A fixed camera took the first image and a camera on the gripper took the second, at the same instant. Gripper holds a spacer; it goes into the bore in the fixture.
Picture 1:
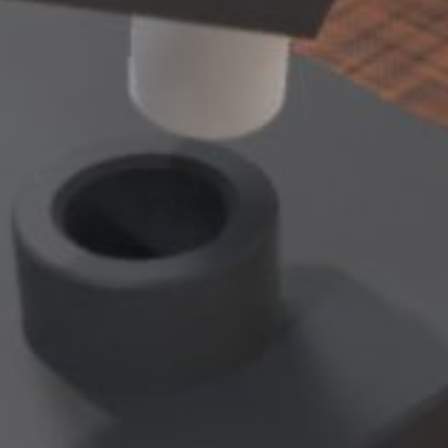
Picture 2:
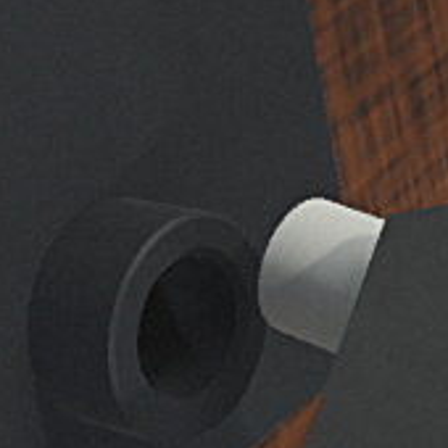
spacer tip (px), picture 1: (206, 87)
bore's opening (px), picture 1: (145, 205)
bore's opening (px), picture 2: (195, 329)
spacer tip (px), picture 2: (301, 264)
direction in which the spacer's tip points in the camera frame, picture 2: [-0.74, -0.29, 0.61]
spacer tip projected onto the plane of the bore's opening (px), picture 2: (255, 255)
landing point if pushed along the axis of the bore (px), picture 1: (210, 144)

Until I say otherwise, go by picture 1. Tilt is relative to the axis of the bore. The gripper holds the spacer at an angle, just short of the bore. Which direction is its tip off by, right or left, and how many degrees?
Left, 6 degrees

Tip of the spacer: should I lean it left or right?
Right.

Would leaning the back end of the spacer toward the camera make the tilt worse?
Yes

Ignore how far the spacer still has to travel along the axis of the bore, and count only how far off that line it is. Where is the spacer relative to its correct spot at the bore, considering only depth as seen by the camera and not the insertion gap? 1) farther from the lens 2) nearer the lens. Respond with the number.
1

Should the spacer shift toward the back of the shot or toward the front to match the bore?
Toward the front

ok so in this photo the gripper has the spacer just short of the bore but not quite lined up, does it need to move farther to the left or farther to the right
farther to the left

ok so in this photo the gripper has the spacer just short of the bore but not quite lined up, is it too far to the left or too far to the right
too far to the right

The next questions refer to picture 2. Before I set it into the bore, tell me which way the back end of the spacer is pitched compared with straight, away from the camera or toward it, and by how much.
Away from the camera by 5°

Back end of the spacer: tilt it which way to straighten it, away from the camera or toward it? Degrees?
Toward the camera, 5°
